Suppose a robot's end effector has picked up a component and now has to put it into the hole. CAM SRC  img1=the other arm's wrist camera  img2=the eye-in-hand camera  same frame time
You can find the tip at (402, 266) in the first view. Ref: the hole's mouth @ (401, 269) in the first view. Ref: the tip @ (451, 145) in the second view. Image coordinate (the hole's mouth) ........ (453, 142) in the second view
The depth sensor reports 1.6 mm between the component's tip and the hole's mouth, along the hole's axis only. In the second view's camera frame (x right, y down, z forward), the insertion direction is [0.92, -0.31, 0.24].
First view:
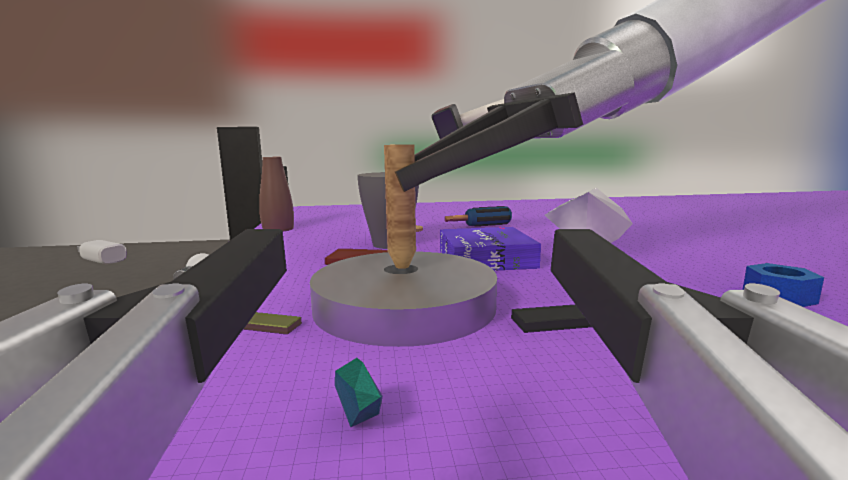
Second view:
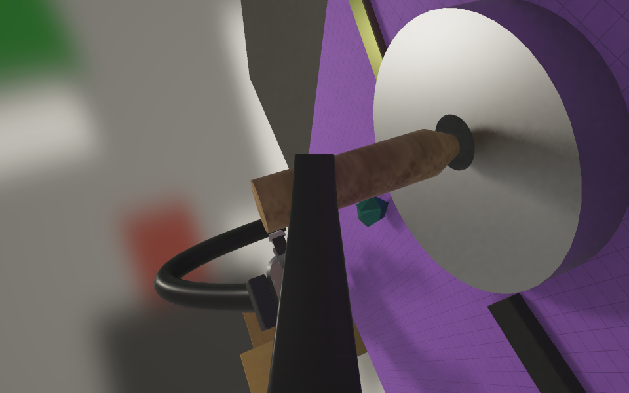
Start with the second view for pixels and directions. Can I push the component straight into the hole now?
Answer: Yes. It's lined up and straight, so guide it straight in.
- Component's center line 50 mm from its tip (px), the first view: (400, 200)
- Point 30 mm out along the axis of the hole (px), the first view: (400, 229)
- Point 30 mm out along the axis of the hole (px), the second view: (395, 161)
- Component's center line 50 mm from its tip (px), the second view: (351, 177)
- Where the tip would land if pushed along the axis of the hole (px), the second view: (454, 144)
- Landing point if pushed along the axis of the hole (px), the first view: (402, 268)
